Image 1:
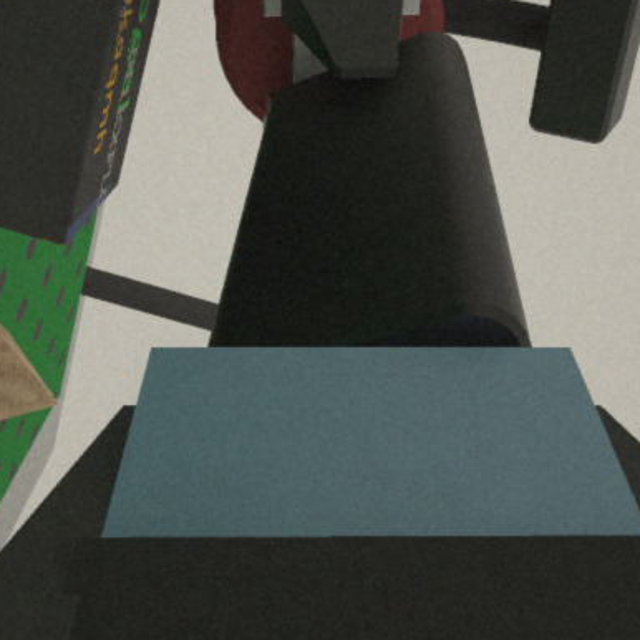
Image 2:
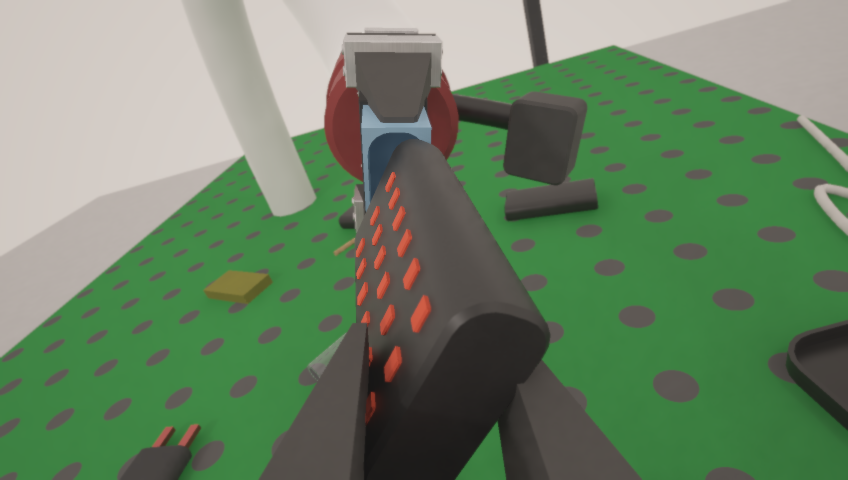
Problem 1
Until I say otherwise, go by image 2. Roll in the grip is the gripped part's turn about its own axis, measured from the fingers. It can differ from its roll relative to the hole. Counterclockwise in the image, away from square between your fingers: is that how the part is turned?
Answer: No

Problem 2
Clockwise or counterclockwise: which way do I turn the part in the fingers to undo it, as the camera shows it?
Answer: counterclockwise

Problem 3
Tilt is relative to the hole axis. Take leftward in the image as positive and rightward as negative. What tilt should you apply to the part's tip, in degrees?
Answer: -3°

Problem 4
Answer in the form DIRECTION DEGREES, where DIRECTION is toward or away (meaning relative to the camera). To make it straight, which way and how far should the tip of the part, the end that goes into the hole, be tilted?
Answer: toward 4

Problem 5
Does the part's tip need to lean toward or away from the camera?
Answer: It needs to lean toward the camera.

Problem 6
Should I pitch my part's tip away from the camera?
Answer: No.

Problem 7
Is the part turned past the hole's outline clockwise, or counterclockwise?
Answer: clockwise
